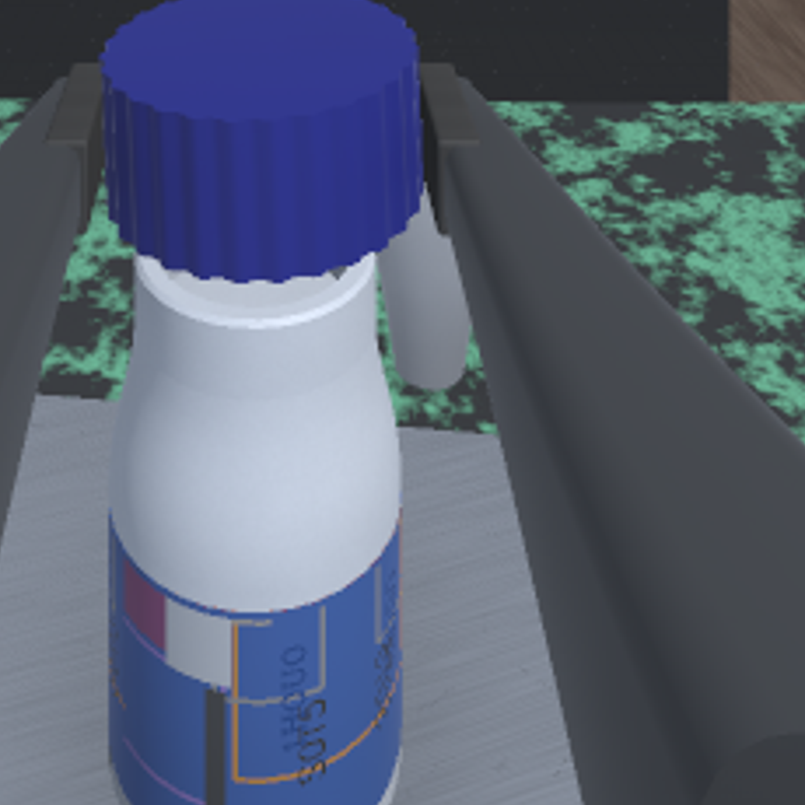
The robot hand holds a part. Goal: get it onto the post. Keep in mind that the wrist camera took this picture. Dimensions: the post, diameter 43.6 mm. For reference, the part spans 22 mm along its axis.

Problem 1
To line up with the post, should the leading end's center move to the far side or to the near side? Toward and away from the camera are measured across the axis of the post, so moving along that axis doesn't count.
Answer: far side
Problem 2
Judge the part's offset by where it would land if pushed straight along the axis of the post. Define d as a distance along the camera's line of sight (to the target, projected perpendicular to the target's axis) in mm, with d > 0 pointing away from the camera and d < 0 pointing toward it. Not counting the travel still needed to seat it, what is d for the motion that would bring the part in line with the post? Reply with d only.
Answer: 32.8
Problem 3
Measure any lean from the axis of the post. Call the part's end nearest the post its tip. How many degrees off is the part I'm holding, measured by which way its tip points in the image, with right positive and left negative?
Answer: 2.6°
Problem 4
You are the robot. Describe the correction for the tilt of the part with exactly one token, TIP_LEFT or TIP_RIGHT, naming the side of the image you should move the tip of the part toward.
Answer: TIP_LEFT
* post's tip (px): (255, 243)
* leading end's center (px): (265, 184)
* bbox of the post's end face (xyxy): [140, 181, 369, 319]
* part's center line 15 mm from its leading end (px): (260, 87)
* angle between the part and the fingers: 89.9°
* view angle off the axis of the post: 59.2°
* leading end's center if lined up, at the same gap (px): (255, 86)
